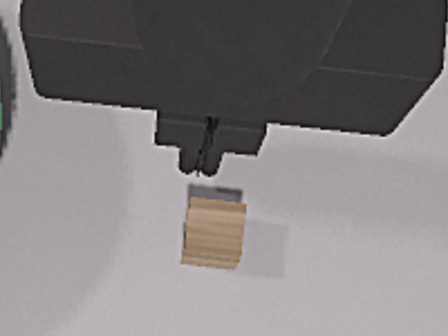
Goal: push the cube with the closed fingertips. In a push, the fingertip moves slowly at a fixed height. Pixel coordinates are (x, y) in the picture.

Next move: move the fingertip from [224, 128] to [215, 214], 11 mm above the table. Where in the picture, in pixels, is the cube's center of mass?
[212, 234]

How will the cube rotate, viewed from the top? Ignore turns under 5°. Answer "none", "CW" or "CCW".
none
